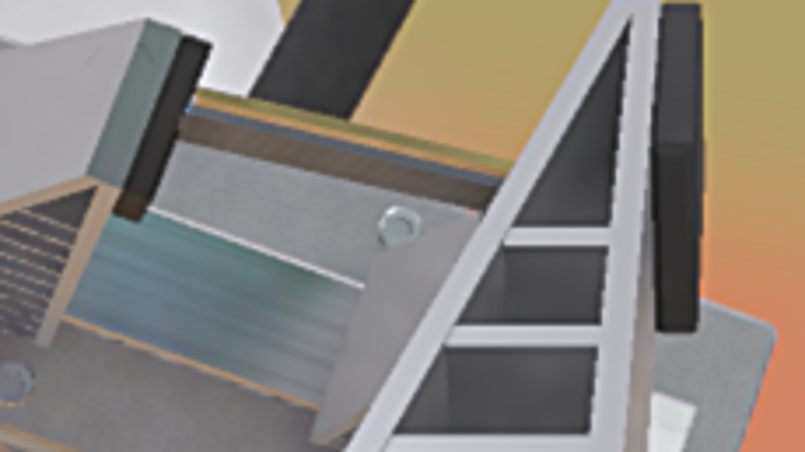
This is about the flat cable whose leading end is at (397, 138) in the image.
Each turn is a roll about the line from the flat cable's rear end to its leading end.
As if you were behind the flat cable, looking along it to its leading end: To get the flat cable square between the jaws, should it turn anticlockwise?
yes
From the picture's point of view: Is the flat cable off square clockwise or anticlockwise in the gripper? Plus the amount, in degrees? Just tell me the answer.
7.4° anticlockwise
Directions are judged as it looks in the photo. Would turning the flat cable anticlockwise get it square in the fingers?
no
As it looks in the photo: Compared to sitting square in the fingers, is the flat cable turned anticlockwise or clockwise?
anticlockwise
